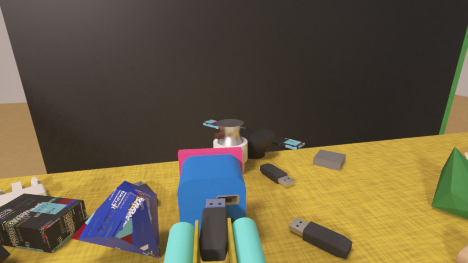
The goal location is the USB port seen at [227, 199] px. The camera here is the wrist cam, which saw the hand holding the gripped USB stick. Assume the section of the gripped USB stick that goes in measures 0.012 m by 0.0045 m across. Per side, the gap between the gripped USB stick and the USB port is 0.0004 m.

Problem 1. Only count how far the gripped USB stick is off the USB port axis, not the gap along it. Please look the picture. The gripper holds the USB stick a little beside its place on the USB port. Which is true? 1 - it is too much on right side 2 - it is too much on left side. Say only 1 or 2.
2
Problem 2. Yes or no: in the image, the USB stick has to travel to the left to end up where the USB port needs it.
No
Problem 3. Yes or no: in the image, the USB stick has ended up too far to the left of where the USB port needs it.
Yes
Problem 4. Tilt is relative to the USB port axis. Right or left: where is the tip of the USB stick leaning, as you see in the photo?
right
